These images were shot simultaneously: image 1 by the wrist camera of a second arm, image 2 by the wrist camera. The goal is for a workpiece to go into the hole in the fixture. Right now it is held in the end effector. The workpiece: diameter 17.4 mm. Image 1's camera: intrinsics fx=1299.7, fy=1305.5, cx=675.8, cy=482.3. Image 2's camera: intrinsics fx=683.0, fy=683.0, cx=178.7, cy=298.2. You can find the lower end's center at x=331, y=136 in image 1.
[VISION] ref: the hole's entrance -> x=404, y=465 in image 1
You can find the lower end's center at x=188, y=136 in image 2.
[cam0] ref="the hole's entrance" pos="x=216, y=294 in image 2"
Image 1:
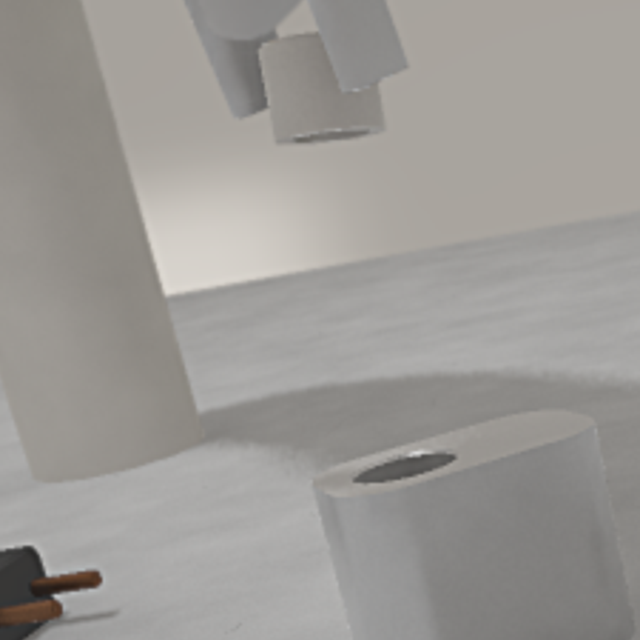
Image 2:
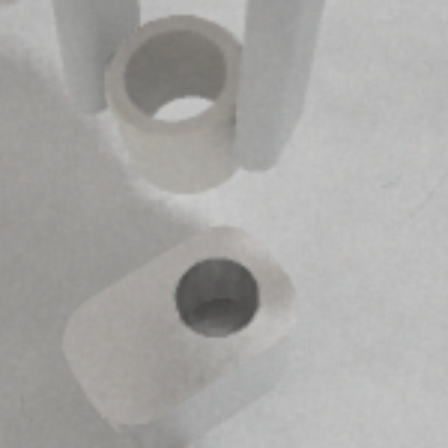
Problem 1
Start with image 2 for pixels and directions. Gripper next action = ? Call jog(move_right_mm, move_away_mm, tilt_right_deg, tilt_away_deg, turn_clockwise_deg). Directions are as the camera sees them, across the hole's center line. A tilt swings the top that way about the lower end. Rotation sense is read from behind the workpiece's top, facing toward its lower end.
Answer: jog(1.3, -1.4, 2, 5, 0)
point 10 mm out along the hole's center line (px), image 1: x=390, y=409
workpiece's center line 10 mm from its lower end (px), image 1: x=319, y=71
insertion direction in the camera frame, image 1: [0.17, 0.95, 0.27]
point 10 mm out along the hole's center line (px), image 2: x=214, y=275
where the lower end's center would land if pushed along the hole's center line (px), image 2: x=210, y=289
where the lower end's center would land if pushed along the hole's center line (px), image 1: x=410, y=466
